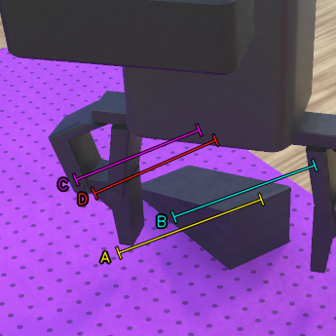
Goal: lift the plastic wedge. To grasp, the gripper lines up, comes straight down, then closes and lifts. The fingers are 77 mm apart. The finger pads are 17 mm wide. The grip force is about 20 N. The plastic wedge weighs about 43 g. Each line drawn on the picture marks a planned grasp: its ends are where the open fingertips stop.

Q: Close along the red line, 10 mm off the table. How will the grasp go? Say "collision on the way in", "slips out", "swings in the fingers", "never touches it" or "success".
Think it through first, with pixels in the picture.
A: Open fingertips: [94, 193] and [215, 140]
Way in: clear.
Between the pads: nothing. They close 4 mm short of it.
Answer: never touches it
